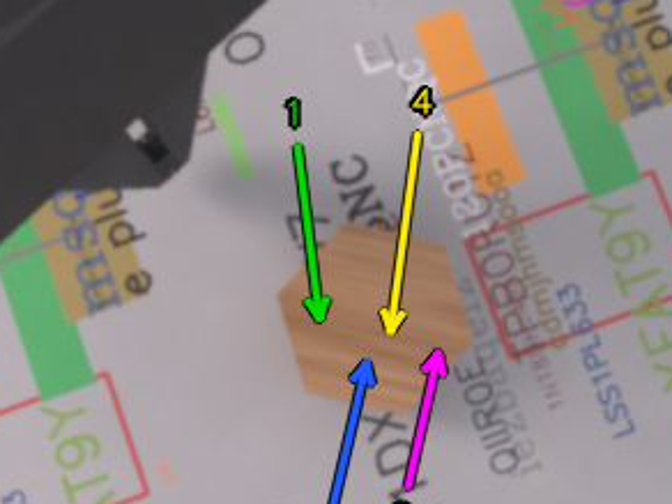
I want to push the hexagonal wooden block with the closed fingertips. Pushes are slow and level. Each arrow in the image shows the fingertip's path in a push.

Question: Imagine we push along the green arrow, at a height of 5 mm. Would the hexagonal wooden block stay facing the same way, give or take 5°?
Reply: No
